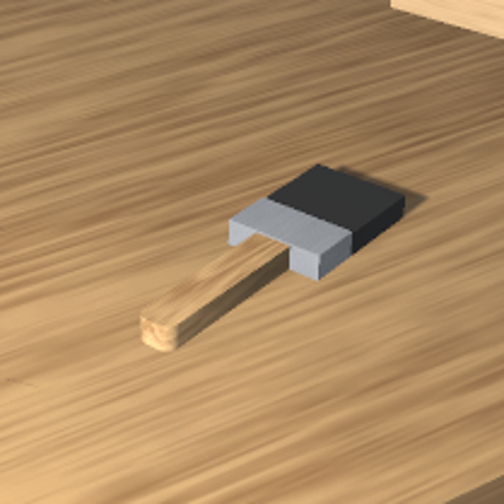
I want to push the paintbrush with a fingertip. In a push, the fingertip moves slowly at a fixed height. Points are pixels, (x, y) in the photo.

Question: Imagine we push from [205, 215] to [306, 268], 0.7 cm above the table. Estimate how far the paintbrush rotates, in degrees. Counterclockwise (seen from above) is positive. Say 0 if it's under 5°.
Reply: 31
